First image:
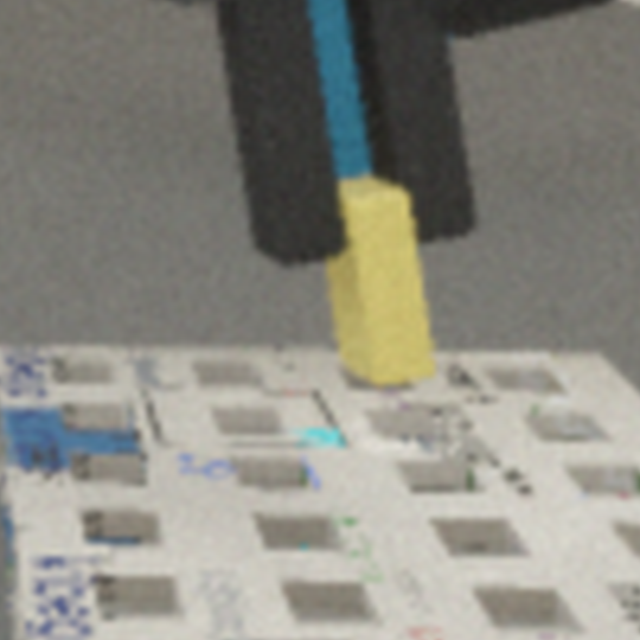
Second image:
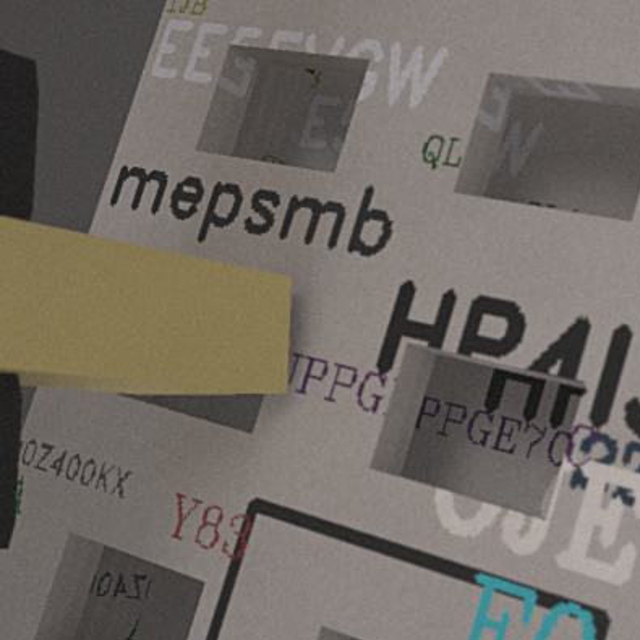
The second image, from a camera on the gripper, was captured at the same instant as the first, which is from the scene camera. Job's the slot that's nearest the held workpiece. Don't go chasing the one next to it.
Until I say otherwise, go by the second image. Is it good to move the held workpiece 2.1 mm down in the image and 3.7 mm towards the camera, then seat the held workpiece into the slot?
Not yet. That move goes the wrong way. Tilt the held workpiece's tail end 8° up in the image, pivoting on its tip. Roll it 12° clockwise, as seen from its tail end. Move the held workpiece 2.1 mm down in the image and 3.7 mm away from the camera. Then slide it straight in.
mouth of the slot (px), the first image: (373, 376)
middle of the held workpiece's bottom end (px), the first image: (388, 371)
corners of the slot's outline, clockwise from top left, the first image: (333, 364), (398, 365), (416, 389), (348, 388)
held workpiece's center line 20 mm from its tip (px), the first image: (371, 264)
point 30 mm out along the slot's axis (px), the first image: (372, 215)
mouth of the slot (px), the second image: (199, 355)
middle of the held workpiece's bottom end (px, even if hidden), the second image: (219, 338)
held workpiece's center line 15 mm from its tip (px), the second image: (83, 319)
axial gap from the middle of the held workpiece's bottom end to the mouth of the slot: 1.9 mm
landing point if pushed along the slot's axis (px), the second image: (234, 343)
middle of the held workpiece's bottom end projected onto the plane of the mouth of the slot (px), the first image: (388, 382)
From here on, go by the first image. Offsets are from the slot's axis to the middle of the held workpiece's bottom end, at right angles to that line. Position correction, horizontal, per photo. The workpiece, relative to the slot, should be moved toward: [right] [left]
Left
